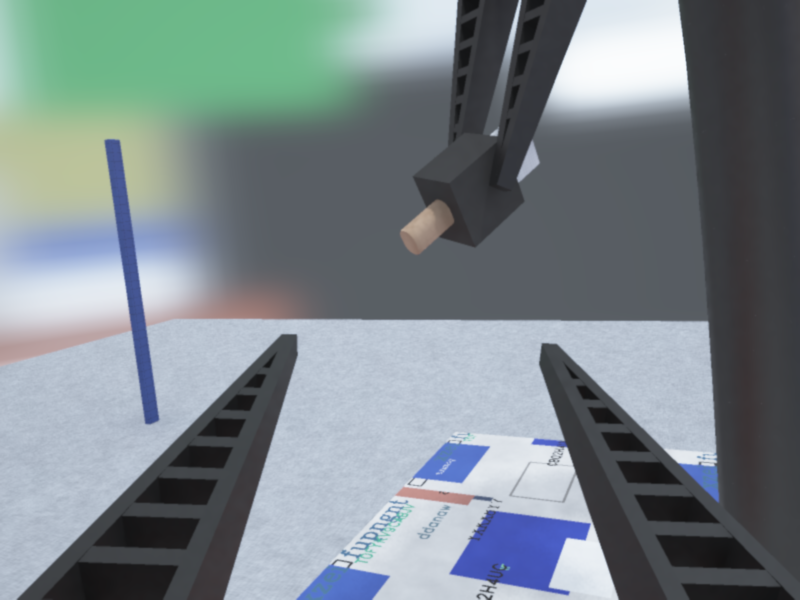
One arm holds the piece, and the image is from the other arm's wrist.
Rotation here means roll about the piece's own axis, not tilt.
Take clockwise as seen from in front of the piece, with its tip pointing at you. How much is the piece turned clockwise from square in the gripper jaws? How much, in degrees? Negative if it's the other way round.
14
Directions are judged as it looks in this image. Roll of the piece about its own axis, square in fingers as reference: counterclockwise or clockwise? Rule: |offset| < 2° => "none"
clockwise
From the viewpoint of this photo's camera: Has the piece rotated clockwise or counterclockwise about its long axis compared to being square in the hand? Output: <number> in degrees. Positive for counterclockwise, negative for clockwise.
-14
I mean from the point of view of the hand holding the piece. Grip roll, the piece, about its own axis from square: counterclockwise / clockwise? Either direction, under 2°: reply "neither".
counterclockwise
